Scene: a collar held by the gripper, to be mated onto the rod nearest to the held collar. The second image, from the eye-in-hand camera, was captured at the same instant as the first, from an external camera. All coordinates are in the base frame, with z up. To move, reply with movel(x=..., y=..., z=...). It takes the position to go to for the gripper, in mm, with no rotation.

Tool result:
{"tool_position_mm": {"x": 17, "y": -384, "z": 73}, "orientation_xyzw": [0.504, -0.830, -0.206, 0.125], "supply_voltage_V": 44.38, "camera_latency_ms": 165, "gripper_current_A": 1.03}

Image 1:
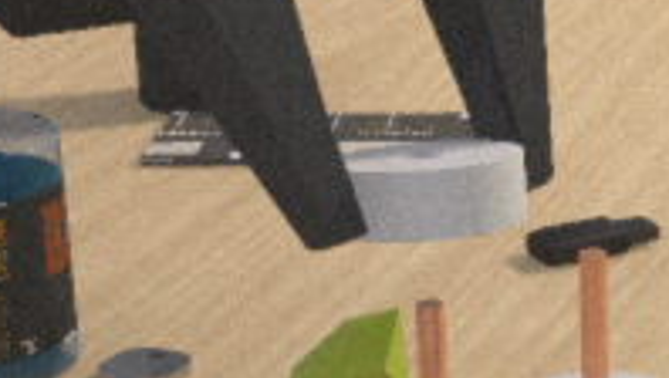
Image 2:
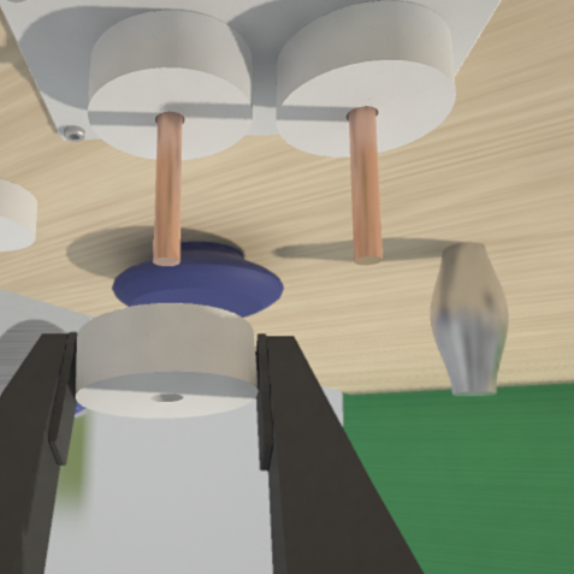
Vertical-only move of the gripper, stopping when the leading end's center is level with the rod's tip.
movel(x=17, y=-384, z=55)
